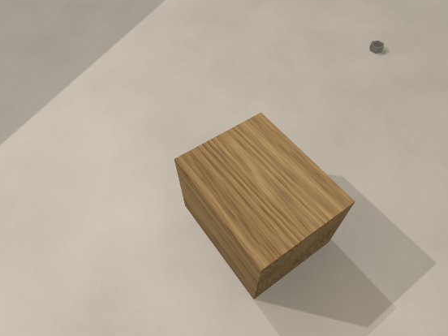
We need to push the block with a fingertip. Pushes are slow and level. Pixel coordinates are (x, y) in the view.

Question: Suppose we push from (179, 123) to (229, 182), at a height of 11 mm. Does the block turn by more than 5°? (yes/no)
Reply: no
